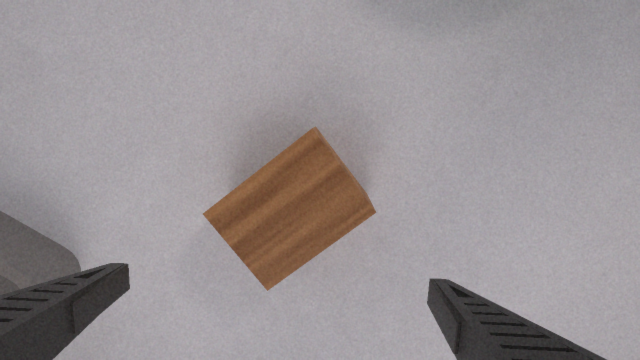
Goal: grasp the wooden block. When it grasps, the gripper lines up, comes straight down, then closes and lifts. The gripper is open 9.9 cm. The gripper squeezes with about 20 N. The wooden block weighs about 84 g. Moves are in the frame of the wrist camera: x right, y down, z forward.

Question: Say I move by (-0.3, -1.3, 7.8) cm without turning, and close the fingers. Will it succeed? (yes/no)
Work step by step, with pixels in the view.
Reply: Open fingertips: (201, 213) and (378, 221)
Their height above the table: 1.5 cm
Way in: clear.
The fingers overlap it by 2.7 cm from their tips.
They meet a corner or a slope.
That's too steep for friction to hold.
Answer: no
